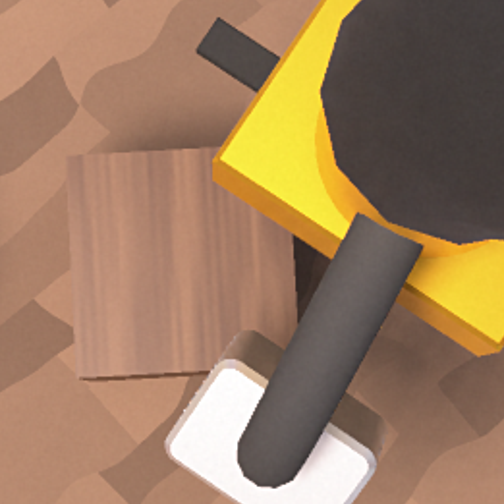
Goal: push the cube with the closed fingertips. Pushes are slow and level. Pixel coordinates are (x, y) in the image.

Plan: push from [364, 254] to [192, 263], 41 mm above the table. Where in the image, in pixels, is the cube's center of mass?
[184, 268]

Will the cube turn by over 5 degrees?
No.
